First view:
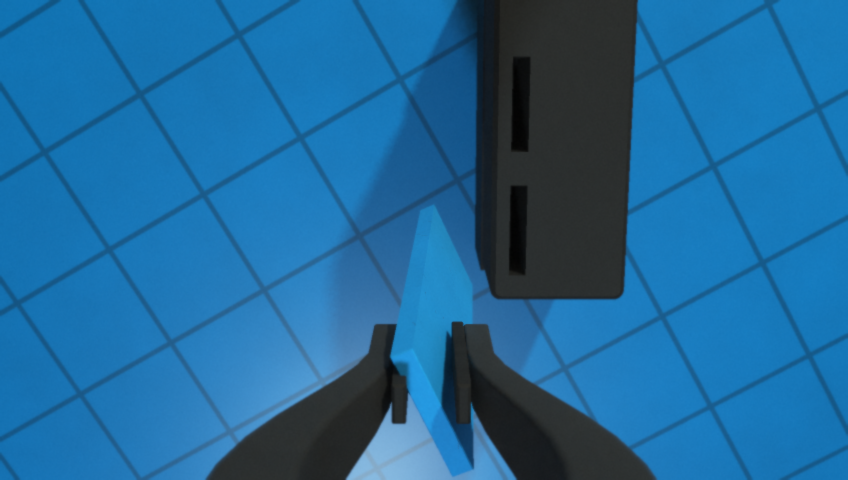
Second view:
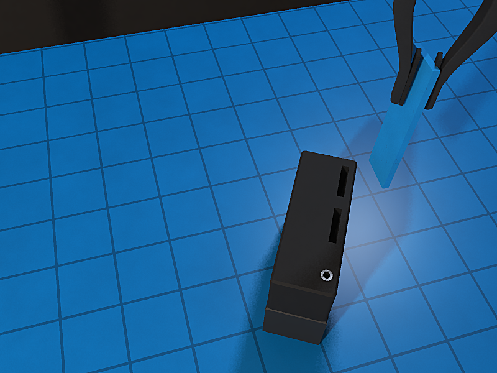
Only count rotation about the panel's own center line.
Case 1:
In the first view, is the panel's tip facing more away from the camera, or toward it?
away
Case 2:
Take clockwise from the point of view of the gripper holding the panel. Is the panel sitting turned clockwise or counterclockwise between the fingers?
counterclockwise
